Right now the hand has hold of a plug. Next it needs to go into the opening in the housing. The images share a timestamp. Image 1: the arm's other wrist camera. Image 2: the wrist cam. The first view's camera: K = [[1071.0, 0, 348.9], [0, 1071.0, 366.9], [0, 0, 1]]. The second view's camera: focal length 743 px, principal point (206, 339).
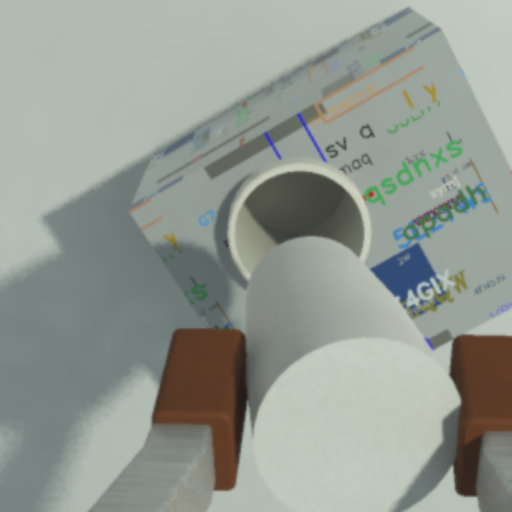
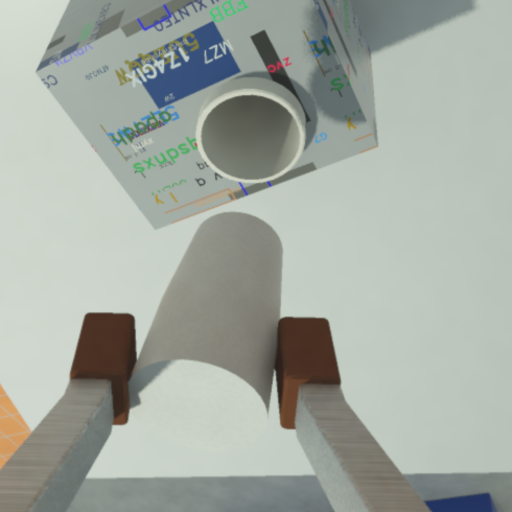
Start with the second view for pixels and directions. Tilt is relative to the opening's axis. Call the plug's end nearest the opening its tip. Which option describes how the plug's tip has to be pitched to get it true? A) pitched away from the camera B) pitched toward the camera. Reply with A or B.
B

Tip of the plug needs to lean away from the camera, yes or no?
No

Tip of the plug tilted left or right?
Right

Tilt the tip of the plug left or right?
Left

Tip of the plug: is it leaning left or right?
Right.

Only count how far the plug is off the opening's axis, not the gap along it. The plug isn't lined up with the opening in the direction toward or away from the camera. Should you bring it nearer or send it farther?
Nearer

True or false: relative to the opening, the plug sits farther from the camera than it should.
True
